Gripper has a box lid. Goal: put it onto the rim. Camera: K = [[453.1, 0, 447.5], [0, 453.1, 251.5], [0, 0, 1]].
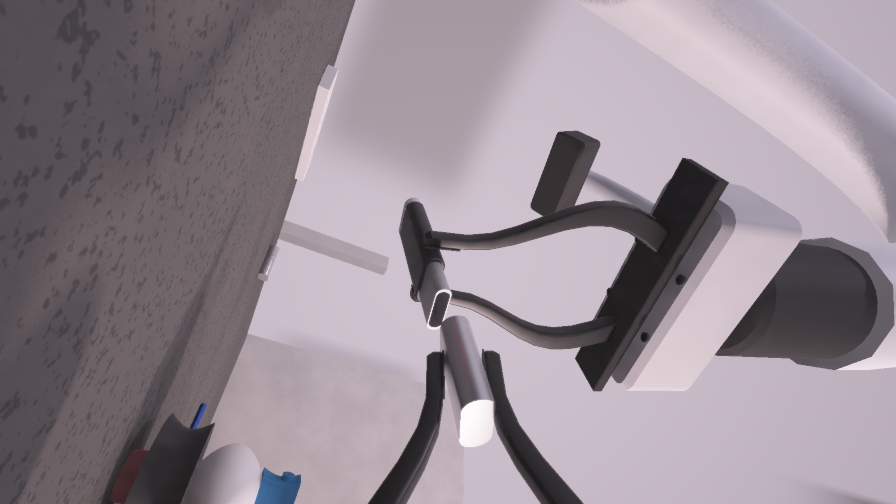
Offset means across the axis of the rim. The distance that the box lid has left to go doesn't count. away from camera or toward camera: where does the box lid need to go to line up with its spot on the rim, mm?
away from camera, 1.3 mm
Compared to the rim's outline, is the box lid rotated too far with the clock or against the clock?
against
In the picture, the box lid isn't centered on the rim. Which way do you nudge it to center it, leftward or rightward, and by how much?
Leftward, 2.0 mm
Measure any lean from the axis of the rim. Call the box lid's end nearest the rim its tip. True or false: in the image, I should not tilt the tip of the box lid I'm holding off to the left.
False
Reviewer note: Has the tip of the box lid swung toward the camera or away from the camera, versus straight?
The tip has swung 3° toward the camera.
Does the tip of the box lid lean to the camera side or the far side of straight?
It leans to the camera side, by 3°.
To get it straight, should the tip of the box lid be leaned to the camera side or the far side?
Lean it 3° to the far side.
